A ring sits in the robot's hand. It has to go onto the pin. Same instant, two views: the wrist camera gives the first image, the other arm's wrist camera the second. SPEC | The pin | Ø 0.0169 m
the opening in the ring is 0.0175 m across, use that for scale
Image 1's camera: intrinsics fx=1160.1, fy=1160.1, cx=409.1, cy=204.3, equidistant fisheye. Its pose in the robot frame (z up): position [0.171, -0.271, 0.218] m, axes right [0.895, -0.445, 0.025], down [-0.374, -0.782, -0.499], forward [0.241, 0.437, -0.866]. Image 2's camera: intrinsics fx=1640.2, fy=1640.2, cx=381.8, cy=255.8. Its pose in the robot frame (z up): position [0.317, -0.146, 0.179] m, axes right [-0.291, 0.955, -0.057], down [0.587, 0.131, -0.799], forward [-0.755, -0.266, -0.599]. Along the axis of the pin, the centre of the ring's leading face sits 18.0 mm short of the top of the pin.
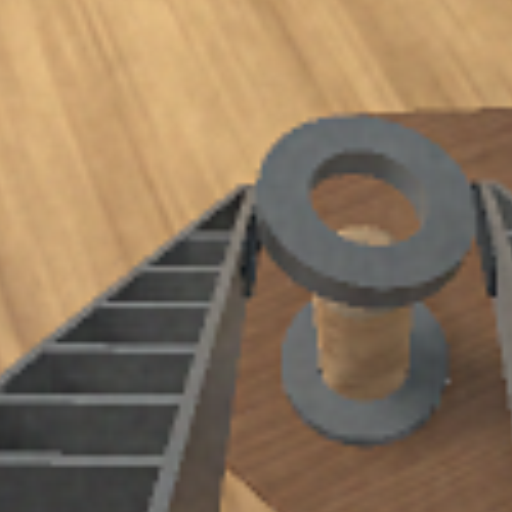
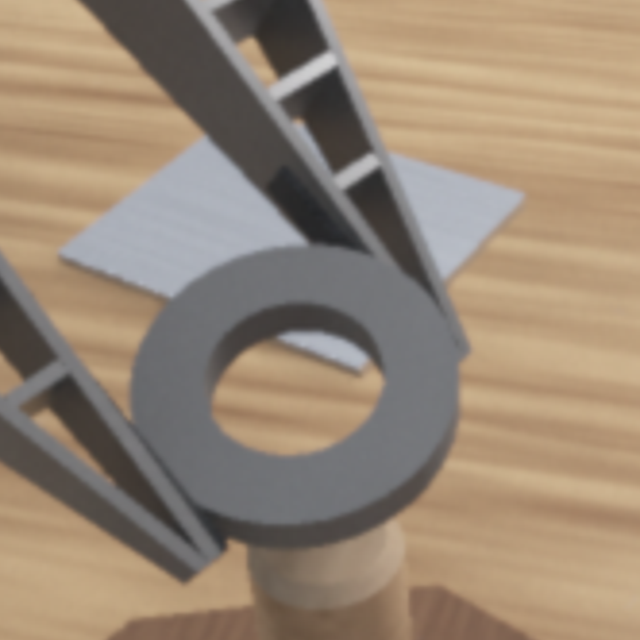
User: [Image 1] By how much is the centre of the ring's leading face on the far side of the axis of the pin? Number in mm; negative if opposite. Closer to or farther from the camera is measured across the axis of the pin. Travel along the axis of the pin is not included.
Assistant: -1.3
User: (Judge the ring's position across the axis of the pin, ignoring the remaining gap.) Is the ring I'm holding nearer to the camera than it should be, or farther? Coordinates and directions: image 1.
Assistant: It's nearer than it should be.
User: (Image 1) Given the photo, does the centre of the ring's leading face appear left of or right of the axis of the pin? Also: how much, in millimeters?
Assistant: Right, 0.1 mm
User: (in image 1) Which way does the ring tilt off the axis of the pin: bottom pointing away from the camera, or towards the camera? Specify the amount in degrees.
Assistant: Towards, 10 degrees
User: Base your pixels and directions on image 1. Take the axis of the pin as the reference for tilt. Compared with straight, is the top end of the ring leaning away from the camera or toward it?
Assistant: Away
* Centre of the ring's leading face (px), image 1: (361, 219)
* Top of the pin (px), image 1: (362, 267)
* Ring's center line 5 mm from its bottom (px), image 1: (368, 198)
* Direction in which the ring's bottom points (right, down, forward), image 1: [-0.23, 0.63, 0.74]
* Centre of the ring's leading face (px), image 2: (299, 405)
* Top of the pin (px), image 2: (323, 536)
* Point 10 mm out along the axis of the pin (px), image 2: (316, 468)
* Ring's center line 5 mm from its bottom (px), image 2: (294, 377)
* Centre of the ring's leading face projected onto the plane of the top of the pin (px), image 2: (314, 531)
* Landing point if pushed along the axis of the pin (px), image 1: (363, 274)
